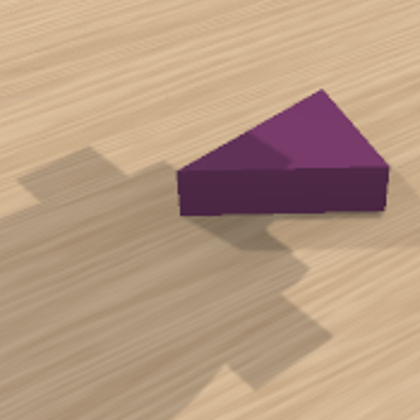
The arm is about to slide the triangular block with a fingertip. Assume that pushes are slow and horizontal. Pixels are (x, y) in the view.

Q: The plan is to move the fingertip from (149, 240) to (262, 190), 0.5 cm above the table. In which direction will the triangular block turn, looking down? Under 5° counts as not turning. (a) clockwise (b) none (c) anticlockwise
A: a
